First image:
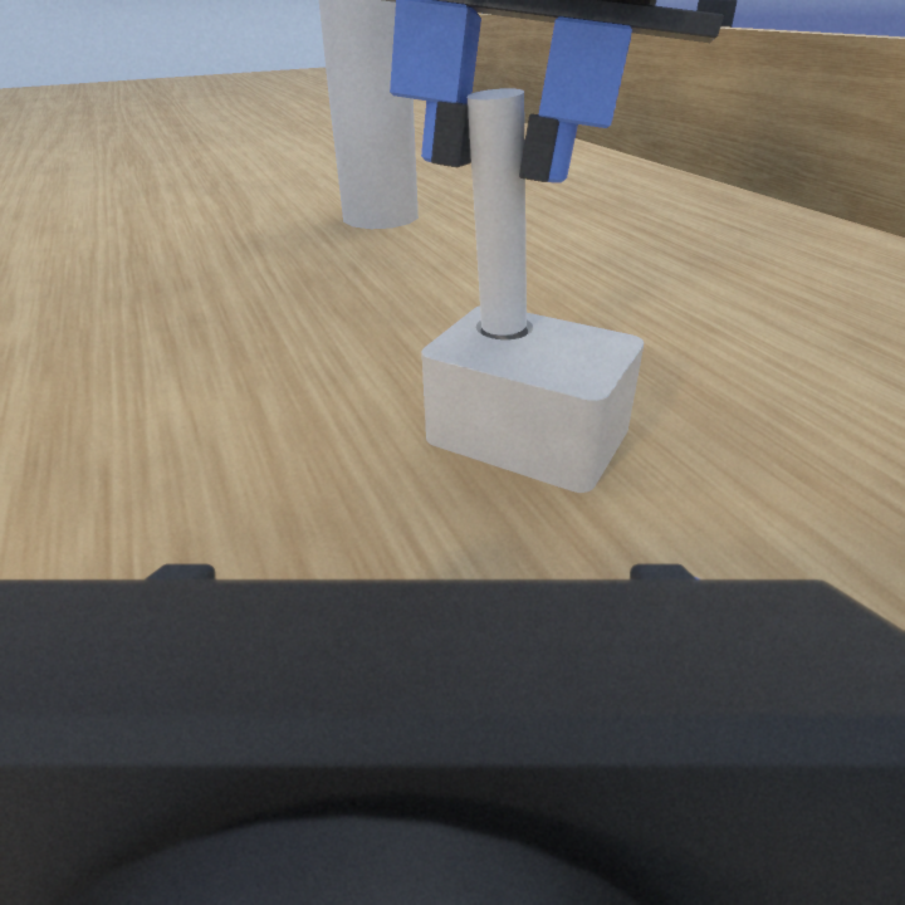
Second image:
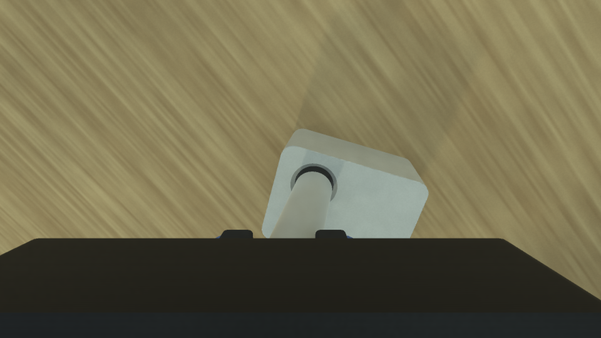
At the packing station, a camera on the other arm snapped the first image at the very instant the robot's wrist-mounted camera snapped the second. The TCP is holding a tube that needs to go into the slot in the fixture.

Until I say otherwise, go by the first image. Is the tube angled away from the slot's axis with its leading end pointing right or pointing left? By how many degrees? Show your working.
Leading end at [504, 326]
50 mm back along its center line: [499, 204]
If it were straight, that would be at [508, 203]
The difference has a component of 8.7 px left
At about 2.68 px/mm, that's 8.7 / 2.68 = 3.2 mm
Its tail end leans asin(3.2 / 50) = 4° that way, so its leading end points right
=> Right, 4°
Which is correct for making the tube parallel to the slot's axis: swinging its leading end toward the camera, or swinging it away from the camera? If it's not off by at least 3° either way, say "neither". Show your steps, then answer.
If it were straight, the tube would be seen about 64° from end-on
It's seen about 63° from end-on
Its tail end leans 64 - 63 = 1° toward the camera, so its leading end points away from the camera
=> neither
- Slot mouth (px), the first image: [504, 326]
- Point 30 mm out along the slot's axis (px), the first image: [507, 257]
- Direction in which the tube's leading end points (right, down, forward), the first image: [0.08, 0.78, 0.62]
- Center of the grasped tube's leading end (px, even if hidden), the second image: [313, 188]
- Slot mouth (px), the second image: [313, 185]
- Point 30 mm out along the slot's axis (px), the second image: [308, 211]
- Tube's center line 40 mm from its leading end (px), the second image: [300, 227]
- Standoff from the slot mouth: 0.8 mm
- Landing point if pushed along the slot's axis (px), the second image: [313, 187]
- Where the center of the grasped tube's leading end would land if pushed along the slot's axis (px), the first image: [504, 327]
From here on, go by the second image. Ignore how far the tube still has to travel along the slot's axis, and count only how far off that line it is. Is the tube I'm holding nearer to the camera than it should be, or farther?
It's farther than it should be.
